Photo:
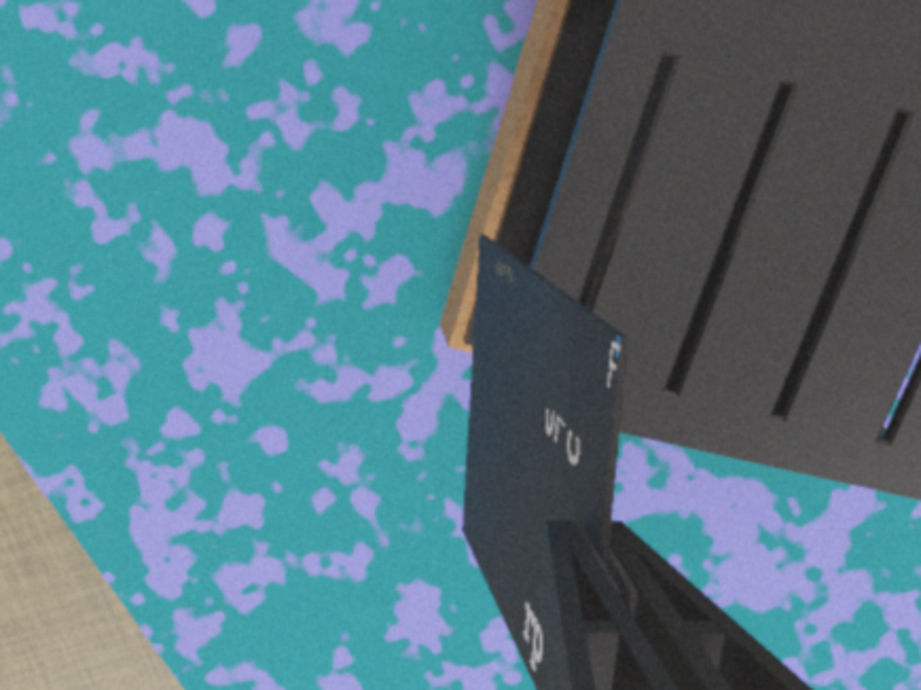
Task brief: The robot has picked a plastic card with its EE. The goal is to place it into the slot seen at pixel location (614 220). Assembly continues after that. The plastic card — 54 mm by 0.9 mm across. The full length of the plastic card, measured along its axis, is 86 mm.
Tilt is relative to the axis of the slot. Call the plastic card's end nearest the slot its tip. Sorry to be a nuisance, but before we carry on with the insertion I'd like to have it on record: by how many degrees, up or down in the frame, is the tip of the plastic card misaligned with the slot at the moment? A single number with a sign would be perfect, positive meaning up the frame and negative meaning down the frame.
-6°
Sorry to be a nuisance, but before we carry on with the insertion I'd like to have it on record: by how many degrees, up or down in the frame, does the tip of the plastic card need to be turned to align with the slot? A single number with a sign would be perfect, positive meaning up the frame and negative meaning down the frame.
+6°
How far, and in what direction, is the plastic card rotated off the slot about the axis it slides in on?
13 degrees counterclockwise
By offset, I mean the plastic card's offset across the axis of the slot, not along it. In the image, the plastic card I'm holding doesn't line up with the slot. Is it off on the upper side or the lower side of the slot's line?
lower
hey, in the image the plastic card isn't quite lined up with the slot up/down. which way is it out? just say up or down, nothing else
down
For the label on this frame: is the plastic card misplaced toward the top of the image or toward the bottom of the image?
Bottom
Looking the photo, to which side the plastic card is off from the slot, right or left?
Left
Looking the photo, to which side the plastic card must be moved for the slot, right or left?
Right
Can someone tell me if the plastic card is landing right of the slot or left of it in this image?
It's landing left of it.
